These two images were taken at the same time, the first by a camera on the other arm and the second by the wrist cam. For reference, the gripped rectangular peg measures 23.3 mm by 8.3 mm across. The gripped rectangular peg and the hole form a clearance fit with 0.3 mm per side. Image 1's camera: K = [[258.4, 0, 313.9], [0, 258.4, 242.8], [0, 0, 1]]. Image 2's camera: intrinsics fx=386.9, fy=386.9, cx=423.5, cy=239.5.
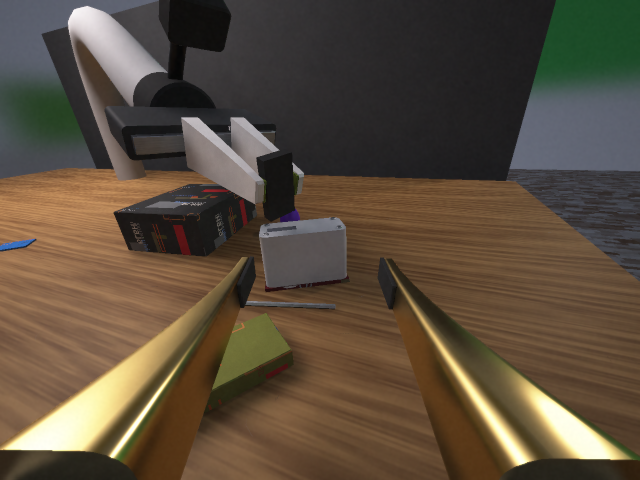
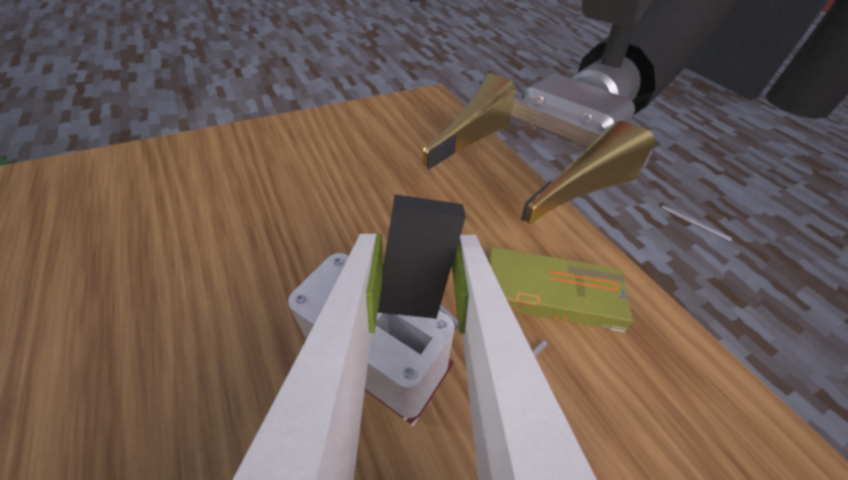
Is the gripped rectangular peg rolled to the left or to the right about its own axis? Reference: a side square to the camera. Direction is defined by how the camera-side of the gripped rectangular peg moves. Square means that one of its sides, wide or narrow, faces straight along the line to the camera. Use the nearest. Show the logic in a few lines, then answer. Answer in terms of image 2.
Across its tip, its midline runs from [377, 305] to [436, 311]
Square to the camera, that would run from [378, 301] to [436, 314]
So it's rolled about 9° to the right
Final answer: Right

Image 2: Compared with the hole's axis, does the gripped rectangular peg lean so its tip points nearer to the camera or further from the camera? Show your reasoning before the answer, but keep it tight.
Tip at [407, 308]
30 mm back along its center line: [420, 247]
If it were straight, that would be at [405, 264]
The difference has a component of 19.0 px further from the camera
At about 2.37 px/mm, that's 19.0 / 2.37 = 8.0 mm
Its tail end leans asin(8.0 / 30) = 15° that way, so its tip points nearer to the camera
Final answer: Nearer

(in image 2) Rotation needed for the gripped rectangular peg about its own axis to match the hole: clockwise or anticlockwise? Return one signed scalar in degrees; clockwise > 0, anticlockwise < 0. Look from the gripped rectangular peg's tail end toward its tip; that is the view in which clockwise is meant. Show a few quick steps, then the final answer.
Across its tip, its midline runs from [377, 305] to [436, 311]
Matched to the hole, that would run from [383, 294] to [432, 323]
So it's rolled about 34° anticlockwise
Final answer: 34

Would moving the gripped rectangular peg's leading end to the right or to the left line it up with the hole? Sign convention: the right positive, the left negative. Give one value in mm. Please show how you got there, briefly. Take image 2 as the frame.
Tip at [407, 308], hole at [403, 330]
Gap along the axis ≈ 13.8 mm
Pushed straight in, it lands at [407, 324]
Its miss has a component of 4.9 px to the right
Scale that way ≈ 2.4 px/mm
Offset = 4.9 / 2.4 = 2.0 mm
Final answer: -2.0

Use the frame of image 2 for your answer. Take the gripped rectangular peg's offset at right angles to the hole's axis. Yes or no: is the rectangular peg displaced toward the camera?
No

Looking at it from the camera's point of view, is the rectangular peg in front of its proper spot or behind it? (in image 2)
behind

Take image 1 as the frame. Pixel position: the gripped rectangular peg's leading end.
[280, 213]

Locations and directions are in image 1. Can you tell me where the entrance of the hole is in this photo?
[281, 229]

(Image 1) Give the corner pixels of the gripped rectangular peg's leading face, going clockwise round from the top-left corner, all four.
[264, 217], [288, 206], [294, 210], [270, 221]

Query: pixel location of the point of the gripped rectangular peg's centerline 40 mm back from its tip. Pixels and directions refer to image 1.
[275, 164]

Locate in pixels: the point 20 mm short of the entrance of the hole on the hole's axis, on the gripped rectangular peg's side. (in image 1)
[278, 204]

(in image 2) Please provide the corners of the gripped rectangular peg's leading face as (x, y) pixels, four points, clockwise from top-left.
[378, 297], [435, 303], [436, 319], [376, 312]

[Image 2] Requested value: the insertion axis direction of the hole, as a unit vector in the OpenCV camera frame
[-0.02, 0.62, 0.78]

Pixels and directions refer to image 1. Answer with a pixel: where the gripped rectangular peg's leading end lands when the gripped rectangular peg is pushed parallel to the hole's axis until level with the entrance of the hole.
[281, 230]
